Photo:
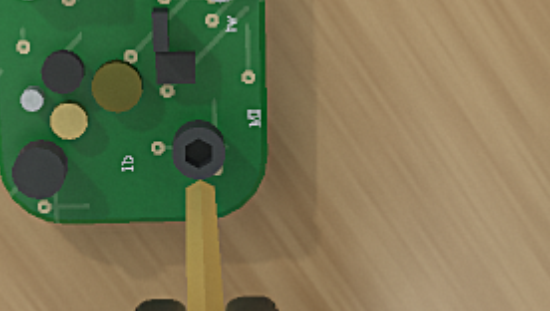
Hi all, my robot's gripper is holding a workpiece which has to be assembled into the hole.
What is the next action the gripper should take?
It's lined up and straight, so slide it straight in.
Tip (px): (200, 194)
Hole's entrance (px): (198, 153)
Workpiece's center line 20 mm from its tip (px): (202, 234)
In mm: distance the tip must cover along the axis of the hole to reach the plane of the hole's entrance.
Unclear when looking along the axis: probably 8 to 31 mm. A look from the side would settle it.
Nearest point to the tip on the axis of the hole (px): (199, 194)
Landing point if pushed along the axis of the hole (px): (199, 153)
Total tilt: 0°
